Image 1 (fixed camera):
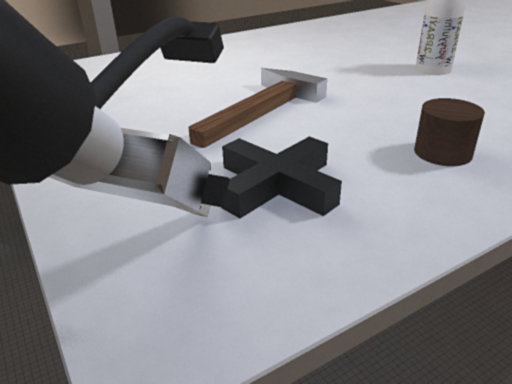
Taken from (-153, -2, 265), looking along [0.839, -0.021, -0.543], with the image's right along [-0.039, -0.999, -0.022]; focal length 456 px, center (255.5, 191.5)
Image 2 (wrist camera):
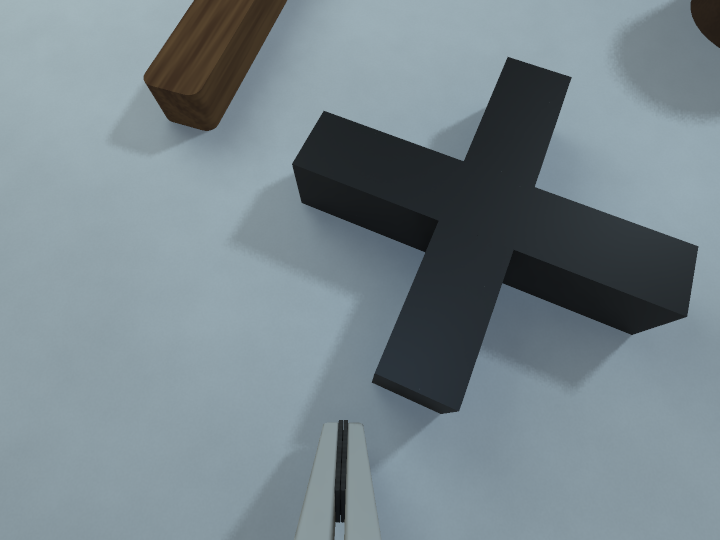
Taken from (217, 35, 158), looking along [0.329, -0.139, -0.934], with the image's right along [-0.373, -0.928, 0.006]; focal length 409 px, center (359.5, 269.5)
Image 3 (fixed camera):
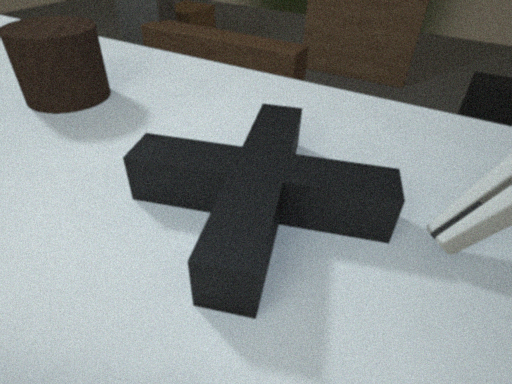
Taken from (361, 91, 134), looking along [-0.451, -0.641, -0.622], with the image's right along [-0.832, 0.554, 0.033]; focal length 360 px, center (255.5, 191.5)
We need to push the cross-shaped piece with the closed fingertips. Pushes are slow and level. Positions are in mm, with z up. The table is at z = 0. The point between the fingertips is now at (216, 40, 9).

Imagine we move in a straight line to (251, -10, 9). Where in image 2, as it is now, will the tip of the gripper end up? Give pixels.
(433, 291)

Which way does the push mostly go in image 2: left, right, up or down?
up

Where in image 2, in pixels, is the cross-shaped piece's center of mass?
(476, 222)

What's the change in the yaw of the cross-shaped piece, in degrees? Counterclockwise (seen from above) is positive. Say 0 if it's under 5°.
0
